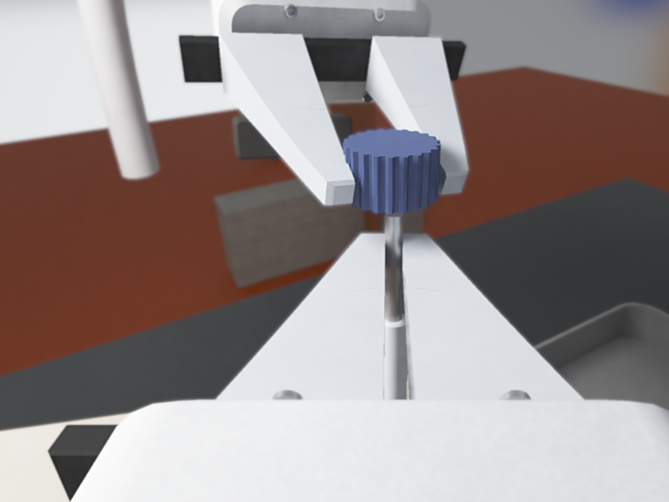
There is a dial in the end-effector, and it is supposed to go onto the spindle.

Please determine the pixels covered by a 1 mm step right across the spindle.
3.3
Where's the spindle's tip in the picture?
(394, 214)
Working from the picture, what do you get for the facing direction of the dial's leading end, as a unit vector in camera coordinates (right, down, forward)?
[0.00, 0.90, 0.44]
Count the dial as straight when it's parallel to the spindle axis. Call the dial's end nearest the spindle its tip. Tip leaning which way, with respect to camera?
Away from the camera.
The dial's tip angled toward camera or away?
away
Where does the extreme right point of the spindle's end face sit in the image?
(403, 214)
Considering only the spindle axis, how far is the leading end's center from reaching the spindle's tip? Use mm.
6.0 mm
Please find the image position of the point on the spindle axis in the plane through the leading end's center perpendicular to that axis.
(394, 195)
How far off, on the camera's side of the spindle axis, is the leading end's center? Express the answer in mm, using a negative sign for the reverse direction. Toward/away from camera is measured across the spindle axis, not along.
-0.9
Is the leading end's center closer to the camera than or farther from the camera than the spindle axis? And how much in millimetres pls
0.9 mm farther
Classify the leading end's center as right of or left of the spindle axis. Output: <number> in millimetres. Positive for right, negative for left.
-0.8
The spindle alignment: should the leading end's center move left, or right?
Right
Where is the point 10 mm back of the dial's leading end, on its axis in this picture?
(391, 162)
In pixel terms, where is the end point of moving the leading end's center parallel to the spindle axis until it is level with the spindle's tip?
(391, 213)
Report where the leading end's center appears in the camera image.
(391, 194)
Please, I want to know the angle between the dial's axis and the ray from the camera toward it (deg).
67
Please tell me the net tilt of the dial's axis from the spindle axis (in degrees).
7
